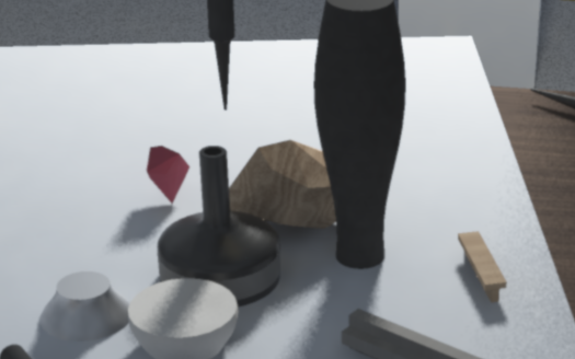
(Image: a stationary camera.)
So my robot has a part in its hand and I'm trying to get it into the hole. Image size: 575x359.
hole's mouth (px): [212, 151]
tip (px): [225, 109]
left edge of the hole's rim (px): [203, 151]
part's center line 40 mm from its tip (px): [221, 24]
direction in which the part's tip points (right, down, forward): [-0.05, 0.83, 0.55]
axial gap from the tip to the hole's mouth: 25.2 mm
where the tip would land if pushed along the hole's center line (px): [228, 161]
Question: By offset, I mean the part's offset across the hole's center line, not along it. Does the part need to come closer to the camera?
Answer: No.
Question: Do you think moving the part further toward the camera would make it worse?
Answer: Yes
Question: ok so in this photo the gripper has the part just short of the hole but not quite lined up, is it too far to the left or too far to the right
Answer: too far to the right
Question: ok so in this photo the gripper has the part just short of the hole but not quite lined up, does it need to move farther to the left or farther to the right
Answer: farther to the left
